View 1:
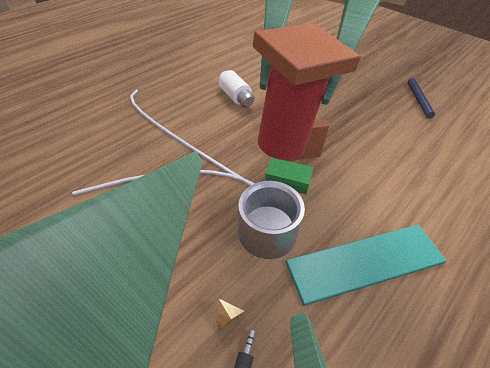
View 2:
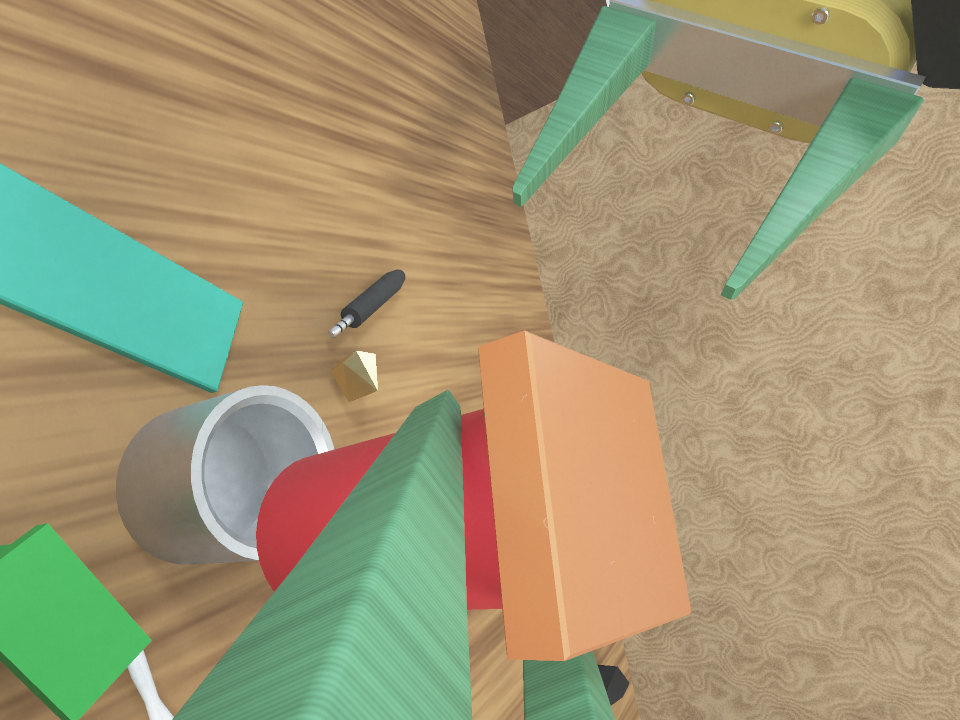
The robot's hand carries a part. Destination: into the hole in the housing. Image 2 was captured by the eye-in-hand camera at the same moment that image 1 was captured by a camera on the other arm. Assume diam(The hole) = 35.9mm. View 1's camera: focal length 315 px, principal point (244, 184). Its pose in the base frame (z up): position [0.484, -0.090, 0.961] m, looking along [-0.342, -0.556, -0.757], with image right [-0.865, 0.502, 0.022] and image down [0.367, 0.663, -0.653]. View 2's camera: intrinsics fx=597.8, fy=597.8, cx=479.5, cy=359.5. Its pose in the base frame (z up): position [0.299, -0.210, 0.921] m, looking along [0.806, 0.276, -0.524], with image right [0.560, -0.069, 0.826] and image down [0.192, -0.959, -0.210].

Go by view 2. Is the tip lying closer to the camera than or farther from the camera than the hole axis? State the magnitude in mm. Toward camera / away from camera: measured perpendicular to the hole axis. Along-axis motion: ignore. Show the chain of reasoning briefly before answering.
View 2: tip at (319, 532), hole at (272, 469)
View 1: tip at (280, 145), hole at (271, 205)
Let g be the gap along the axis, d the offset away from view 2's camera, and s the offset downward in view 2
s ≈ 15.3 mm
In view 2 it looks 7.2 mm out along the axis: 0.61 g + 0.79 d - 0.06 s = 7.2
In view 1 it looks 39.1 mm out along the axis: 0.61 g - 0.57 d + 0.55 s = 39.1
Solving: g = 34.8 mm, d = -16.6 mm
=> Closer, 16.6 mm

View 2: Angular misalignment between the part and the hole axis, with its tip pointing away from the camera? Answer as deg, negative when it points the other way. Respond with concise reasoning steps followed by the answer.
Tip at (319, 532)
50 mm back along its center line: (520, 501)
If it were straight, that would be at (533, 513)
The difference has a component of 10.8 px closer to the camera
At about 3.16 px/mm, that's 10.8 / 3.16 = 3.4 mm
Its rear end leans asin(3.4 / 50) = 4° that way, so its tip points farther from the camera
=> 4

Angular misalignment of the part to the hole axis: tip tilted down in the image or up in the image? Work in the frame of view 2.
Down
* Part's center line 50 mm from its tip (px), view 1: (298, 74)
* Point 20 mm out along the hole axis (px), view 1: (274, 186)
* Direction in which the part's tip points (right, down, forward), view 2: [-0.78, 0.26, 0.57]
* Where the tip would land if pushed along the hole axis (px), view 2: (217, 541)
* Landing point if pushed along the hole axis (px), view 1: (275, 181)

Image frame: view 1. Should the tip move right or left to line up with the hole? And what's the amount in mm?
Left, 0.5 mm

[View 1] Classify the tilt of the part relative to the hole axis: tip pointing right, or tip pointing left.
Left

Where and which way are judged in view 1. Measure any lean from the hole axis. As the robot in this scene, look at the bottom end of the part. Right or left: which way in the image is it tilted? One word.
left
